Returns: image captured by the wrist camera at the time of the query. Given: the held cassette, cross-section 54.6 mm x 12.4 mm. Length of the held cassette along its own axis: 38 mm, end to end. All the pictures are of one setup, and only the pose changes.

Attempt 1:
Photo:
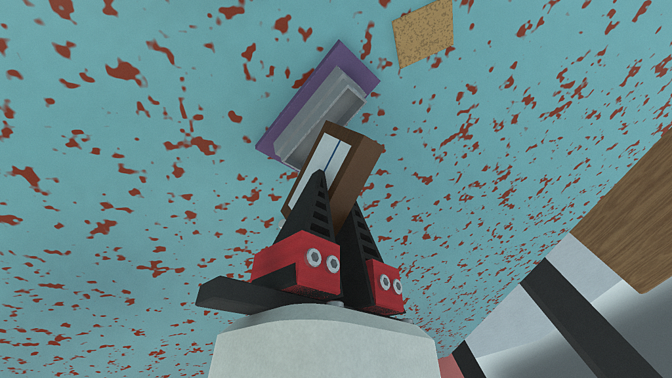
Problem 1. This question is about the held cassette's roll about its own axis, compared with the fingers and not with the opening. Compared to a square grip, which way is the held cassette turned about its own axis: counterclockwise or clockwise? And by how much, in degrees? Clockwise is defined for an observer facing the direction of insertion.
counterclockwise, 6°
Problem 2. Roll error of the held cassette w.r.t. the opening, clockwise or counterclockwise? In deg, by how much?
counterclockwise, 6°
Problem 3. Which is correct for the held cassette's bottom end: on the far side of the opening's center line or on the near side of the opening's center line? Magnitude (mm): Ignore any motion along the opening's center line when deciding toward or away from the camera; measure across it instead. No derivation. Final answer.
far side, 7.7 mm
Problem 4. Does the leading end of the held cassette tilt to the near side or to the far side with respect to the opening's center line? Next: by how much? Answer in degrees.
far side, 12°
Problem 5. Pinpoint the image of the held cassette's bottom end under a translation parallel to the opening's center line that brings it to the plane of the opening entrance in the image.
(305, 151)
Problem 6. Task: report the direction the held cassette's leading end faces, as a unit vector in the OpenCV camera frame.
[-0.44, -0.35, 0.83]
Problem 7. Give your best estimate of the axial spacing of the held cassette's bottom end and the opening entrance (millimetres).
18.7 mm

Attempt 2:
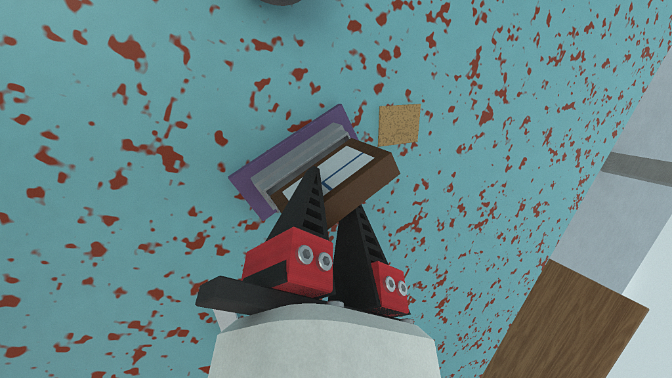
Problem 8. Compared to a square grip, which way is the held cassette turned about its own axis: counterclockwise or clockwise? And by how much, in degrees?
clockwise, 25°
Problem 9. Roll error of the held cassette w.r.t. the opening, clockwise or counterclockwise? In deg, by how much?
counterclockwise, 1°
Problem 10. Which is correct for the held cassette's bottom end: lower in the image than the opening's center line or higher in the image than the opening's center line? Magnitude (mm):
0.0 mm
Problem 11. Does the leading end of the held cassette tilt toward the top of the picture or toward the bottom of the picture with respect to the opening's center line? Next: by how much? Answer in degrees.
0°
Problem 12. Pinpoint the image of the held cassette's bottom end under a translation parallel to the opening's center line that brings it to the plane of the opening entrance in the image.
(313, 171)
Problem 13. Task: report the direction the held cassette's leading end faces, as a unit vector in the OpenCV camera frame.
[-0.42, -0.31, 0.85]
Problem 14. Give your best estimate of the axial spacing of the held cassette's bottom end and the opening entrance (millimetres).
5.8 mm

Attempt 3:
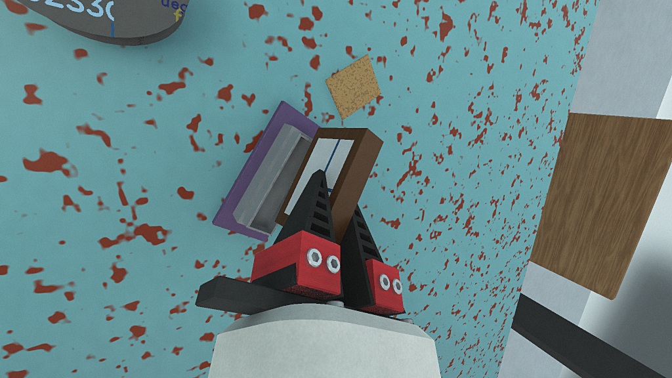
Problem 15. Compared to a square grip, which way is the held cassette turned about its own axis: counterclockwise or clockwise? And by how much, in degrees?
counterclockwise, 1°
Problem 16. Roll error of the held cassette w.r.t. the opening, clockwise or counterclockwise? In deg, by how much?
0°
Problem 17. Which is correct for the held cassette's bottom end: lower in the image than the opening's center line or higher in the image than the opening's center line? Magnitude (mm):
higher, 5.5 mm
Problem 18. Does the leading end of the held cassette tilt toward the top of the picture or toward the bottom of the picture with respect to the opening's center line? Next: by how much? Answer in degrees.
down, 6°
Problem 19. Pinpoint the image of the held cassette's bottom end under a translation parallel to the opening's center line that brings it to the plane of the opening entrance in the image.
(299, 174)
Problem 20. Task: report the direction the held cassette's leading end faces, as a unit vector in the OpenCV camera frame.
[-0.61, -0.16, 0.78]
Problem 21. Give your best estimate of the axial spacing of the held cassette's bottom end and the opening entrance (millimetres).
7.6 mm

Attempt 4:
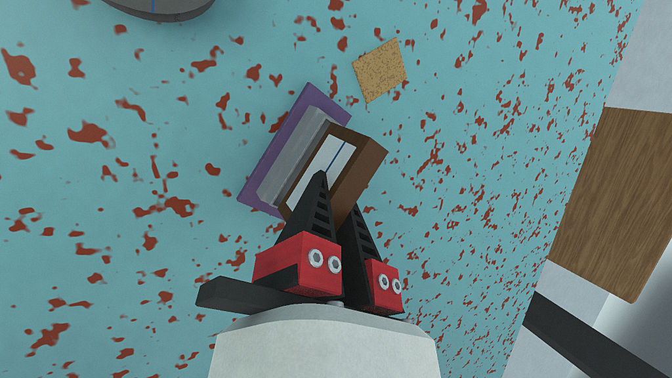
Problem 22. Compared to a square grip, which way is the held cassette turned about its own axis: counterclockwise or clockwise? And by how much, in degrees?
0°
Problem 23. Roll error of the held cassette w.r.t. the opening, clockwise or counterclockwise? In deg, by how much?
0°
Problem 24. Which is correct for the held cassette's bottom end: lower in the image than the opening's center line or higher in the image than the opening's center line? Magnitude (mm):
0.0 mm
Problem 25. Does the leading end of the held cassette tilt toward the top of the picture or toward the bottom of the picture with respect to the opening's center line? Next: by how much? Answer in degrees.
0°
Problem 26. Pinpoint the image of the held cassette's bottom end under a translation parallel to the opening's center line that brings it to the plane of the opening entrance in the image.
(308, 167)
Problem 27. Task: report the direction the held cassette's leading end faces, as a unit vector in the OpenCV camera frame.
[-0.44, -0.35, 0.83]
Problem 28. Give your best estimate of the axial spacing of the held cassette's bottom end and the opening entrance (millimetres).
6.2 mm

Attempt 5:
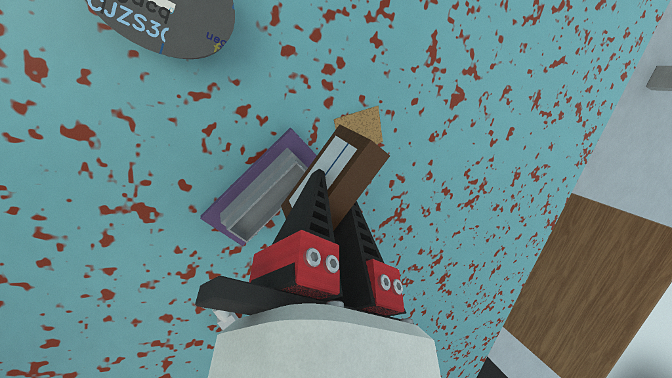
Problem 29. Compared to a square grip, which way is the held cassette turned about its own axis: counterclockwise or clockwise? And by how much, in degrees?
clockwise, 2°
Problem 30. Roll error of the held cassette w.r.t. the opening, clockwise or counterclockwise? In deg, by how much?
counterclockwise, 11°
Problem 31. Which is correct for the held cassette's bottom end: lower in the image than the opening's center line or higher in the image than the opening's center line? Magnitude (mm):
higher, 24.2 mm
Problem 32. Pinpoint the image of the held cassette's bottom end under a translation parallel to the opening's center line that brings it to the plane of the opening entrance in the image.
(307, 160)
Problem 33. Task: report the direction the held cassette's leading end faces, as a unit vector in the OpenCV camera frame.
[-0.33, -0.36, 0.88]
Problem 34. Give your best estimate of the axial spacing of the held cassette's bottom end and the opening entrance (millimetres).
20.1 mm

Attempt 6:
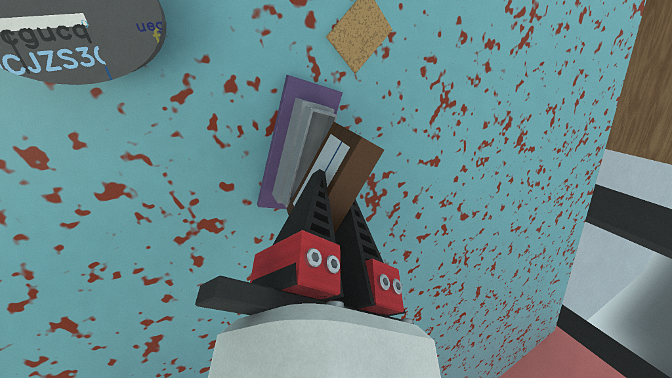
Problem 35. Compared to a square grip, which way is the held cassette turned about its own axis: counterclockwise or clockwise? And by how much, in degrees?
counterclockwise, 6°
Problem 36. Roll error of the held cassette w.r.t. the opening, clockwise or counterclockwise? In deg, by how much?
clockwise, 14°
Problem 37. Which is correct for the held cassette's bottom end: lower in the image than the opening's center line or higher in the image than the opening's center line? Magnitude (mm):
lower, 2.3 mm
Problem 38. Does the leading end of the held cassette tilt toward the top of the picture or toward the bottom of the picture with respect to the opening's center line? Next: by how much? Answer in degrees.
down, 3°
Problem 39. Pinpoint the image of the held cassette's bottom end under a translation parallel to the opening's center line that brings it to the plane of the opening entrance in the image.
(313, 166)
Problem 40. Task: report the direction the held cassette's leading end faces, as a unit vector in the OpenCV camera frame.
[-0.30, -0.36, 0.88]
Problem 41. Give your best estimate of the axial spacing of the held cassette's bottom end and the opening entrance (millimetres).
7.9 mm
